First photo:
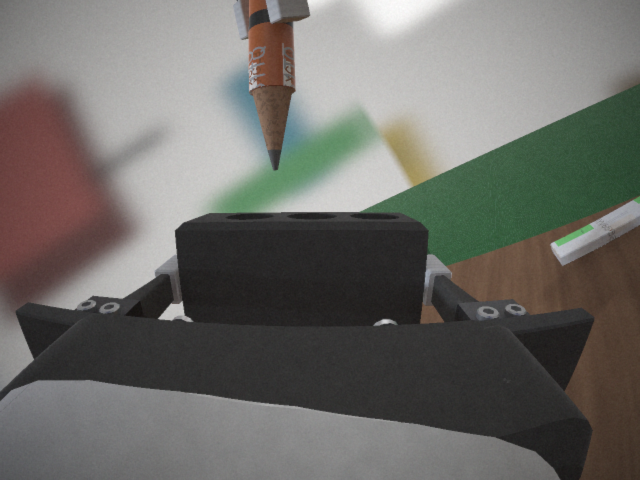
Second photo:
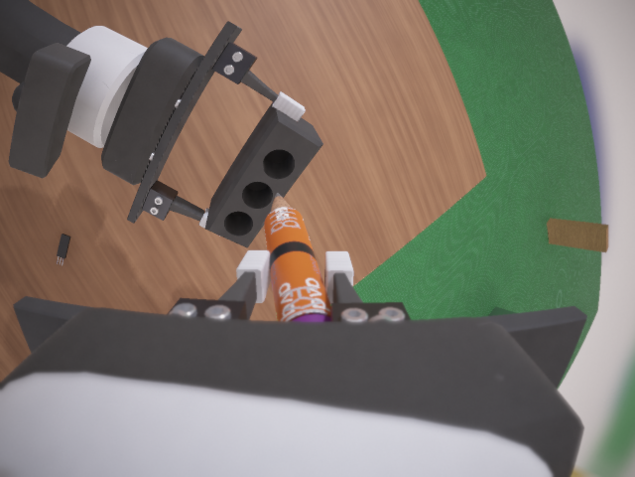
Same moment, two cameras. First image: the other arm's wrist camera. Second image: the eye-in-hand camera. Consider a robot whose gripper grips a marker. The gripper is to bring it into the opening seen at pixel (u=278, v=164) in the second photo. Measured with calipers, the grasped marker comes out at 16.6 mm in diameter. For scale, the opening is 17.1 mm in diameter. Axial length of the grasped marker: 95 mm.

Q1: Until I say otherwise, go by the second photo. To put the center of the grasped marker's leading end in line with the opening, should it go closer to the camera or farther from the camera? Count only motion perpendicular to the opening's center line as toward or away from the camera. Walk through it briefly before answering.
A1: The second photo: leading end at (277, 194), opening at (278, 164)
The first photo: leading end at (275, 170), opening at (250, 216)
Let g be the gap along the axis, d the offset away from the second photo's camera, and s the offset to the right in the second photo
s ≈ -3.0 mm
In the second photo it looks 14.4 mm out along the axis: 0.39 g + 0.92 d + 0.02 s = 14.4
In the first photo it looks 15.9 mm out along the axis: 0.99 g + 0.06 d + 0.11 s = 15.9
Solving: g = 15.8 mm, d = 9.0 mm
So: Closer
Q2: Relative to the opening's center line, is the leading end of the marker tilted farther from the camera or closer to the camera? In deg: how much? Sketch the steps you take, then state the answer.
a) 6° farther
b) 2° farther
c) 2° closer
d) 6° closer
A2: If it were straight, the marker would be seen about 29° from end-on
It's seen about 27° from end-on
Its tail end leans 29 - 27 = 2° closer to the camera, so its leading end points farther from the camera
So: b
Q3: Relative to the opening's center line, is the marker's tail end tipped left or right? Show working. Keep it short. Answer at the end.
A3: Leading end at (277, 194)
50 mm back along its center line: (290, 255)
If it were straight, that would be at (286, 259)
The difference has a component of 4.6 px right
At about 2.73 px/mm, that's 4.6 / 2.73 = 1.7 mm
Its tail end leans asin(1.7 / 50) = 2° that way, so its leading end points left
So: Right
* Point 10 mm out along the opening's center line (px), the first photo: (249, 187)
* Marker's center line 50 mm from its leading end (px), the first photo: (271, 38)
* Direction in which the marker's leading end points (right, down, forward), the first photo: [0.04, 0.98, 0.19]
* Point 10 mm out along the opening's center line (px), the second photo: (280, 172)
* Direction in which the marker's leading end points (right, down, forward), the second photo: [-0.20, -0.56, 0.80]
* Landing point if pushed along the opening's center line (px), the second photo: (275, 180)
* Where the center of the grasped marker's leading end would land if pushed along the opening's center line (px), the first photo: (276, 214)
